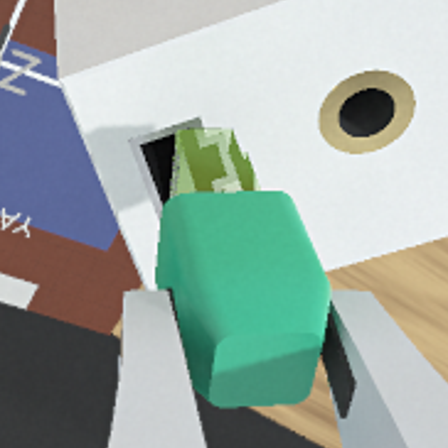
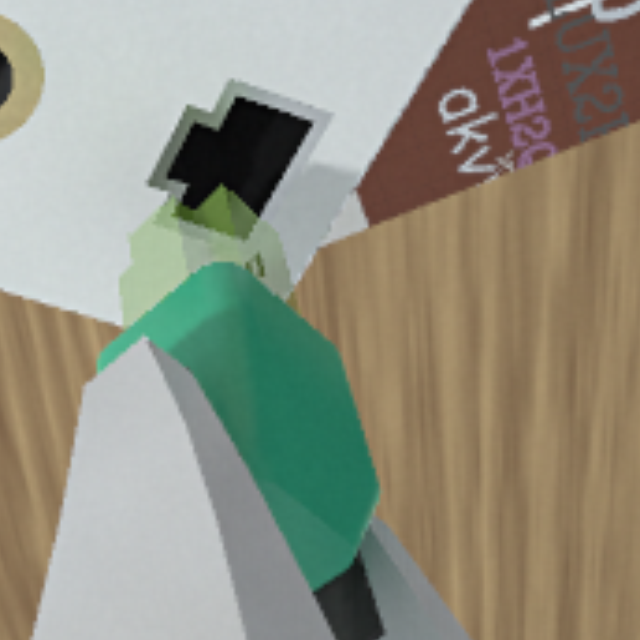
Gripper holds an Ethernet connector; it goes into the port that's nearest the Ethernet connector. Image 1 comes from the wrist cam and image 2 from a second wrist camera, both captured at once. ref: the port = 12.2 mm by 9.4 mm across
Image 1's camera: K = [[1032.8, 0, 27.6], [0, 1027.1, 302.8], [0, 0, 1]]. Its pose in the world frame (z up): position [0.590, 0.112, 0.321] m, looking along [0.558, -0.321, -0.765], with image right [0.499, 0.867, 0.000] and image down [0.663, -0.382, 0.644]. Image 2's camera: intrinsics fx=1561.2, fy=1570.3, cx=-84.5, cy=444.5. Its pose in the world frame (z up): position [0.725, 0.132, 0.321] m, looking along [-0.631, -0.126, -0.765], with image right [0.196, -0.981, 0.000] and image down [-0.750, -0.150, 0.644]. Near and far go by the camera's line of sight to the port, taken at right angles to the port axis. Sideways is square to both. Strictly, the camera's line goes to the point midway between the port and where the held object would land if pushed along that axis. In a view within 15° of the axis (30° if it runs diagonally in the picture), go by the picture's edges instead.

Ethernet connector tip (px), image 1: (198, 168)
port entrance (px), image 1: (179, 173)
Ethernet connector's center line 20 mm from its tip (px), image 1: (230, 267)
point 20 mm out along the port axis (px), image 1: (198, 265)
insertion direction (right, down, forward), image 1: [0.00, -0.64, 0.77]
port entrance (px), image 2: (241, 170)
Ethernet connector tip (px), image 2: (197, 253)
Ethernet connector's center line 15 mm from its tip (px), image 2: (217, 361)
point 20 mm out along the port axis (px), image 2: (284, 308)
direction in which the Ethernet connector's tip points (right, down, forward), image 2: [0.04, -0.62, 0.78]
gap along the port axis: 0.75 cm
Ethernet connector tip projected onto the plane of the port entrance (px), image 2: (185, 205)
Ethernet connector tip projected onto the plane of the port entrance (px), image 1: (191, 137)
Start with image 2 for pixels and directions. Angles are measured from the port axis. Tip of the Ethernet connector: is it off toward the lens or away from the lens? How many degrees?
Away from the lens, 2°
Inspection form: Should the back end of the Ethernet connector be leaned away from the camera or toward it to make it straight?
The back end should be leaned 2° away from the camera.
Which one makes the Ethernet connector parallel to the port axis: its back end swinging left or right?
right
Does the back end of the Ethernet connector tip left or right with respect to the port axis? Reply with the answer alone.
left
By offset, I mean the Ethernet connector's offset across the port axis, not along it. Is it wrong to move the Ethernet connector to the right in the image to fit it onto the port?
No
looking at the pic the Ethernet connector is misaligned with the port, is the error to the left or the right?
to the left
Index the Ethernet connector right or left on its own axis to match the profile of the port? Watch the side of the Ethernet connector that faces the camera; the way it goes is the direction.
left
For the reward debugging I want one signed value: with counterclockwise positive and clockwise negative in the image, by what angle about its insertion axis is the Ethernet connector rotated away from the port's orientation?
-22°
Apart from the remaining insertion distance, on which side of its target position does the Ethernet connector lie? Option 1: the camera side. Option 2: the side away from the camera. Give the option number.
2
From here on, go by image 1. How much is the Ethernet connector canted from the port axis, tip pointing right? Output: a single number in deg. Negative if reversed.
-3
